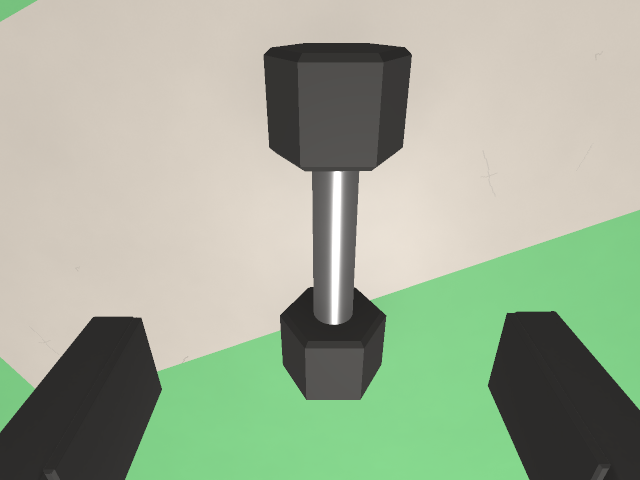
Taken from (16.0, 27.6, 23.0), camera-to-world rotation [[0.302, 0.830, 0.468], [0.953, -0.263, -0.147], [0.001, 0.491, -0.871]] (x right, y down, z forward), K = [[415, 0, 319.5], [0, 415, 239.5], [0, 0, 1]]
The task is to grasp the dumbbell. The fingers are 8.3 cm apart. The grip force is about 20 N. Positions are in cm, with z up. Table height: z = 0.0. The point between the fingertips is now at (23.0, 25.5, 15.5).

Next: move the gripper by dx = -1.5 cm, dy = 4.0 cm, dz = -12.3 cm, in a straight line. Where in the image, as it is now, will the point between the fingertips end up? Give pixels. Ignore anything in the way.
(392, 120)

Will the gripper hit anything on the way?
Yes.

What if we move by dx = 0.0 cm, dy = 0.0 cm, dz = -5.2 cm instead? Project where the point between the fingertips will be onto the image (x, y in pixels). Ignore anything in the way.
(322, 245)

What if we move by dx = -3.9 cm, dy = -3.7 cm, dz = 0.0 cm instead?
(101, 263)

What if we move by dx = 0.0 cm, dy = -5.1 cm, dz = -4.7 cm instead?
(186, 289)

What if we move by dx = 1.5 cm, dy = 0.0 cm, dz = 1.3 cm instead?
(343, 438)

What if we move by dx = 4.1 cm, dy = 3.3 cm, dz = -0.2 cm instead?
(479, 423)

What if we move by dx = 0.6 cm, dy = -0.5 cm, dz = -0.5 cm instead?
(313, 359)

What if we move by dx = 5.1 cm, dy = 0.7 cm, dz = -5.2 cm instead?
(376, 345)
